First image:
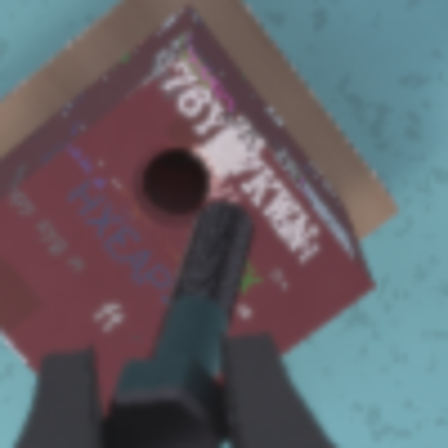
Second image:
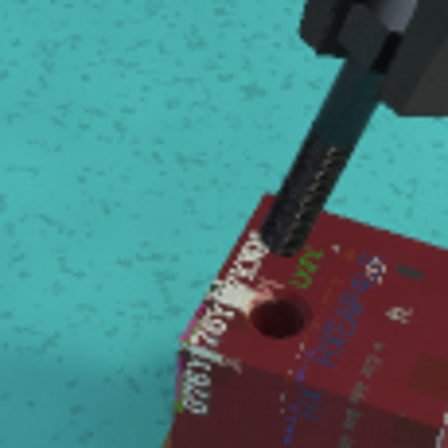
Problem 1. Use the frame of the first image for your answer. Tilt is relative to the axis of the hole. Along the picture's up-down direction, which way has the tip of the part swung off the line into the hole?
Upward

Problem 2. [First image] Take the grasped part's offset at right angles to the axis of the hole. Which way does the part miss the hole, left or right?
right

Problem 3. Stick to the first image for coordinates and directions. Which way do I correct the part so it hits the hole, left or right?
left

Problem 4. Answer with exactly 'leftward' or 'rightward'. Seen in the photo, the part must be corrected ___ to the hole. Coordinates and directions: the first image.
leftward

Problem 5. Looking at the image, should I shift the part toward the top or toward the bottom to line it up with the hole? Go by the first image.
Shift it toward the top of the image.

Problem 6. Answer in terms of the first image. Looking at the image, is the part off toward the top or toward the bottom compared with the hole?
It's off toward the bottom of the image.

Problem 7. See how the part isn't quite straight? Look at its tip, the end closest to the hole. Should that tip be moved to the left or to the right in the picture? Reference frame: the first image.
Left

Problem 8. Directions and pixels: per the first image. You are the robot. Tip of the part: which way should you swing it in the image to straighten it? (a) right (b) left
b
